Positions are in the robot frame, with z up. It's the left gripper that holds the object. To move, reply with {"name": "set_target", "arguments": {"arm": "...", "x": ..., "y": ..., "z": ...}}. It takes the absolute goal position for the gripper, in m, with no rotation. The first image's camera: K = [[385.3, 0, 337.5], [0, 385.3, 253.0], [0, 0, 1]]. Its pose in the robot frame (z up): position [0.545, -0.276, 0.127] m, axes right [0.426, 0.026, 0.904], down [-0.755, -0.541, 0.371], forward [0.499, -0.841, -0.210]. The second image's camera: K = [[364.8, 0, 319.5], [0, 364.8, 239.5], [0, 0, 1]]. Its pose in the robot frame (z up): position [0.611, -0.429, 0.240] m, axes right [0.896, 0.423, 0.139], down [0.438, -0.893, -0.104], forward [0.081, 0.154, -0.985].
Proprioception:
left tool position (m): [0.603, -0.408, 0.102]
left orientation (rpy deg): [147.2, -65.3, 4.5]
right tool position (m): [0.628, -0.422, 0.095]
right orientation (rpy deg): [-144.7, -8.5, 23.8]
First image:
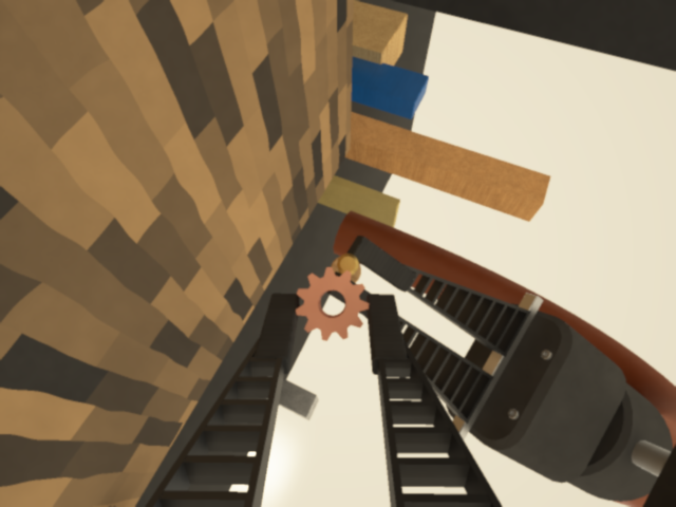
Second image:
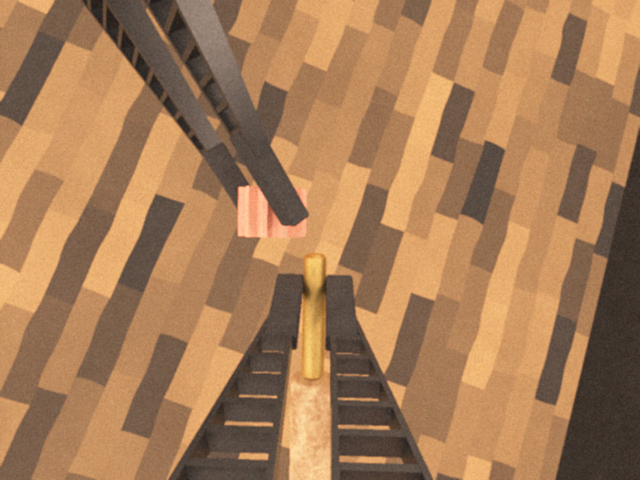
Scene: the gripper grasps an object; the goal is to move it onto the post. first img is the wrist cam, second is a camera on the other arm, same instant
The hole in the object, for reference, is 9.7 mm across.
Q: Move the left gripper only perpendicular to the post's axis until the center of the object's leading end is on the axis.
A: {"name": "set_target", "arguments": {"arm": "left", "x": 0.618, "y": -0.401, "z": 0.101}}
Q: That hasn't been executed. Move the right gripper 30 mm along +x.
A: {"name": "set_target", "arguments": {"arm": "right", "x": 0.658, "y": -0.422, "z": 0.095}}
